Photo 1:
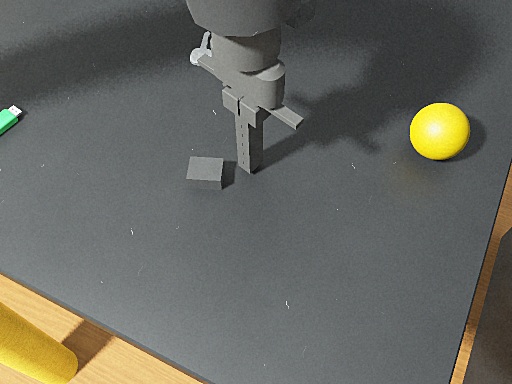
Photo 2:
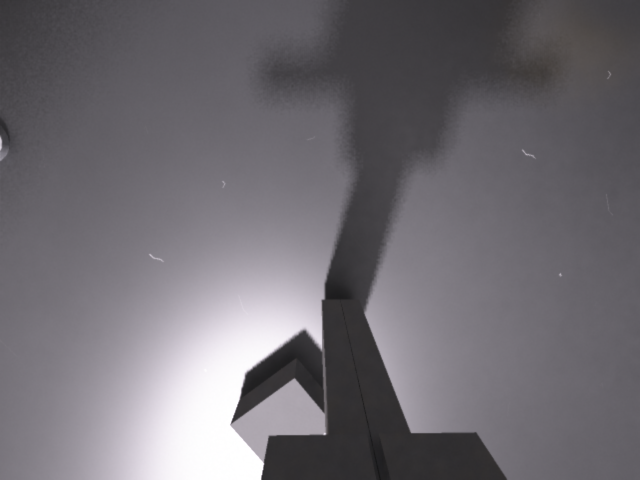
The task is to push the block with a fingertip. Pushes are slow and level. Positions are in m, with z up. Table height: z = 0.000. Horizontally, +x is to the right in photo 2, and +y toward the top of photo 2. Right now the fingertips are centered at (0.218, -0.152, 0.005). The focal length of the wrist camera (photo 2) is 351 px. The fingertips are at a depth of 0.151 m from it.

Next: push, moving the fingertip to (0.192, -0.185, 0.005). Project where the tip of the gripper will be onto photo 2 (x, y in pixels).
(279, 393)

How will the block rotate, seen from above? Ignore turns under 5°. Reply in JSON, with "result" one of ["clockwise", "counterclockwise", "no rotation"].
{"result": "counterclockwise"}

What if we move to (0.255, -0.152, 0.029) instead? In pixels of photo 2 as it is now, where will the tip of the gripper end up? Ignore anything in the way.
(447, 345)

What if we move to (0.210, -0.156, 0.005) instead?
(321, 329)

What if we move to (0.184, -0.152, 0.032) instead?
(249, 351)
